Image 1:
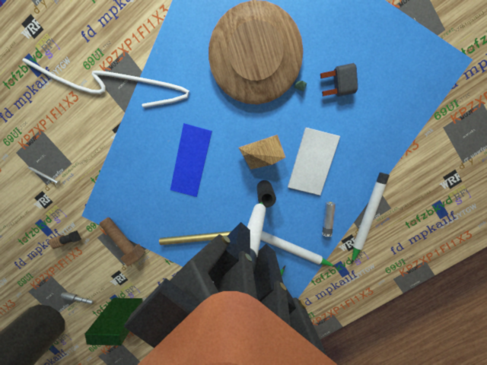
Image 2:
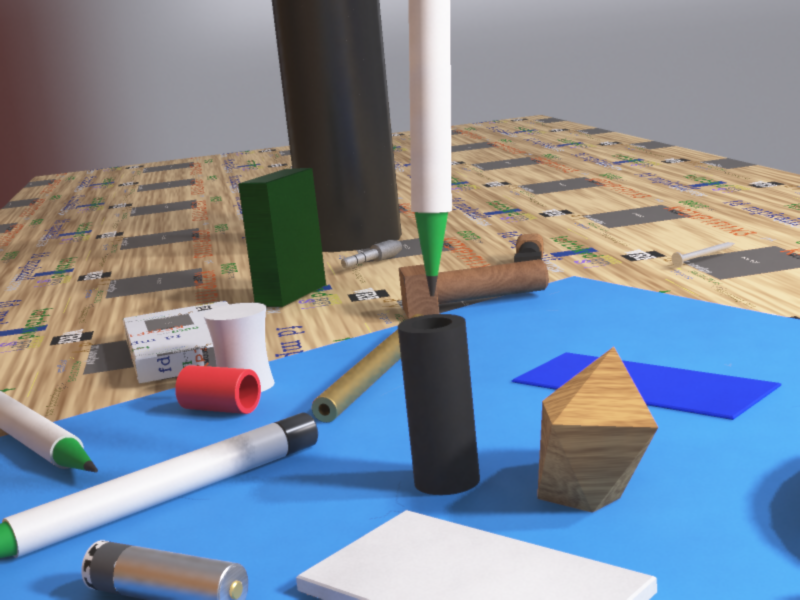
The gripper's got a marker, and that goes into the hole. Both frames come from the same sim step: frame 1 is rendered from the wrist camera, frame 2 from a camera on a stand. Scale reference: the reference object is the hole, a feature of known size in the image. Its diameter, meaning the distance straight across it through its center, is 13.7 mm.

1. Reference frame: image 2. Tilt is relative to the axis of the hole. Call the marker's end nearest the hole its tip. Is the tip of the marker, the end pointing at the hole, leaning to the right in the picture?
No
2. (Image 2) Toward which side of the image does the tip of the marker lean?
Left
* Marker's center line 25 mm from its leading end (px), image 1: [259, 208]
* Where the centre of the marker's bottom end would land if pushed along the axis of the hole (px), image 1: [261, 200]
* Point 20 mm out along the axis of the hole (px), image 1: [268, 204]
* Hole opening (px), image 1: [267, 198]
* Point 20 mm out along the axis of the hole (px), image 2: [425, 264]
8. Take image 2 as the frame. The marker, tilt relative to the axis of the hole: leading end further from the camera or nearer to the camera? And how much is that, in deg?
Nearer, 5 degrees
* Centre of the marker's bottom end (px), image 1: [261, 202]
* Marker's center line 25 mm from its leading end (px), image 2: [431, 221]
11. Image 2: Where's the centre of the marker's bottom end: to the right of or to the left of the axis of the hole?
Right
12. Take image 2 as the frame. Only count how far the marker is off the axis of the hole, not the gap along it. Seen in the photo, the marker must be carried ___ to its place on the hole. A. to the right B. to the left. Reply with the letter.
B
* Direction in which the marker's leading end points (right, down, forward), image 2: [0.01, 0.99, 0.16]
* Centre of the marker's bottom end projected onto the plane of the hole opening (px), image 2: [434, 317]
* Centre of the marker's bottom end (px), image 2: [432, 296]
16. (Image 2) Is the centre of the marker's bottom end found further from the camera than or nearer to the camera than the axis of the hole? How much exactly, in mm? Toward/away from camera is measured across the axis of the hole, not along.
Further, 7 mm
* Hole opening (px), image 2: [431, 323]
